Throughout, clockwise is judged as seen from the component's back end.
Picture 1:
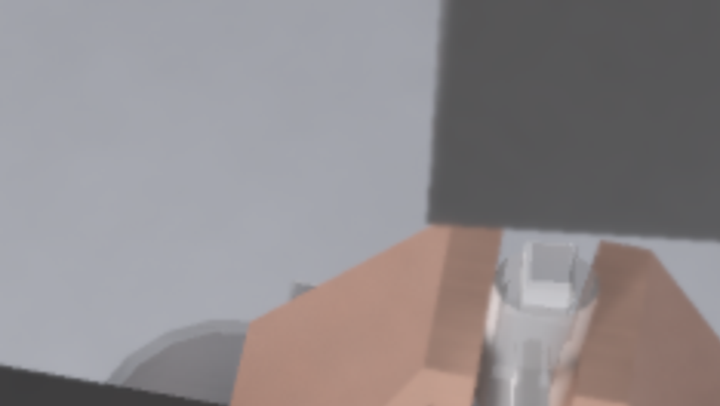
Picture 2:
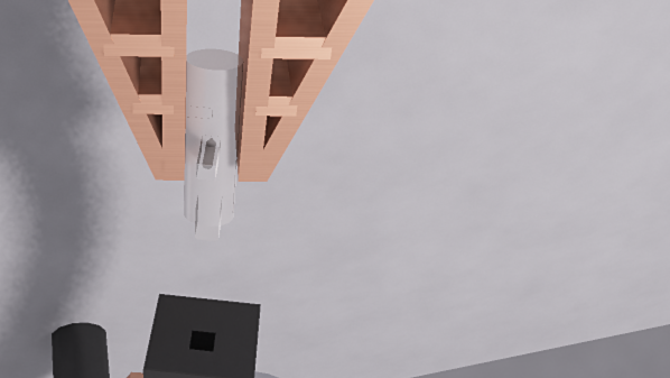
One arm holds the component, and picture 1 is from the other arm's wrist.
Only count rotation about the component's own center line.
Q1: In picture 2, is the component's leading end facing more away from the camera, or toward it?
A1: away
